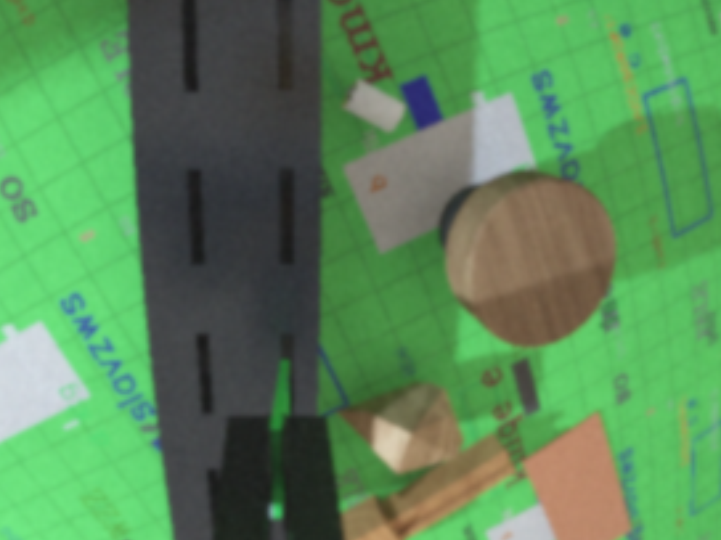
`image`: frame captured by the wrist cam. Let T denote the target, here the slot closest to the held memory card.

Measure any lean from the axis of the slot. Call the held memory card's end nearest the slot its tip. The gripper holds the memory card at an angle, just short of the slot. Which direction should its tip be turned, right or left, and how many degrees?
Left, 2 degrees
